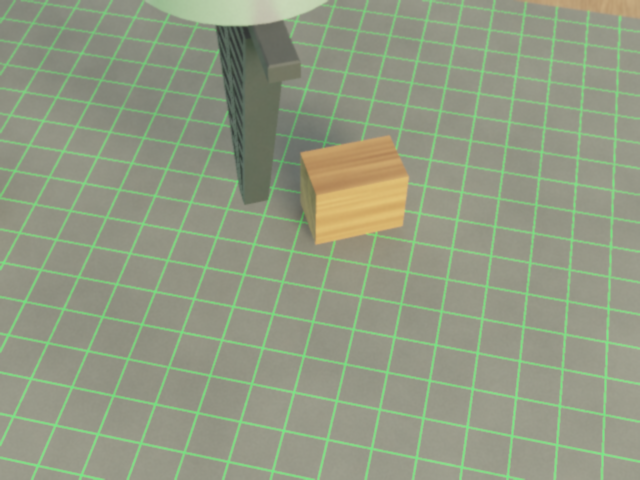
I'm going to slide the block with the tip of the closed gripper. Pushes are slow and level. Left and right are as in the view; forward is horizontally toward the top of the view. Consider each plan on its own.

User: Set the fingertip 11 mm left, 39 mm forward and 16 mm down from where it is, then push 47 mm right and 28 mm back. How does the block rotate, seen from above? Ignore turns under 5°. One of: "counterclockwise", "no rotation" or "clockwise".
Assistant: counterclockwise

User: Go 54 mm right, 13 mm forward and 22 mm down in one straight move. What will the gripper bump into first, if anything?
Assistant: The block

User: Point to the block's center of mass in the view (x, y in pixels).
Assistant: (352, 190)

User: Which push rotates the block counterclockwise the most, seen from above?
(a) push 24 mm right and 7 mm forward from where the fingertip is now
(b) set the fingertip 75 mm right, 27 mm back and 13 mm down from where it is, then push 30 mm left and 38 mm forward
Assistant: (b)

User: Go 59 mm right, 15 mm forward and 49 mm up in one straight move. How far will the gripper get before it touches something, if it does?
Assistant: All the way

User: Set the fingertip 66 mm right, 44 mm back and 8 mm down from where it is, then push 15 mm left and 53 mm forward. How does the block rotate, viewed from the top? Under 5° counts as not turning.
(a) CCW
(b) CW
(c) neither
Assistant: a

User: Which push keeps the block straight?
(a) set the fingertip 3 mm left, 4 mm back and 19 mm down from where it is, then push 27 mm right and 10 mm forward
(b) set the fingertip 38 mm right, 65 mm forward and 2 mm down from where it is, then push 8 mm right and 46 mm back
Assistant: (a)
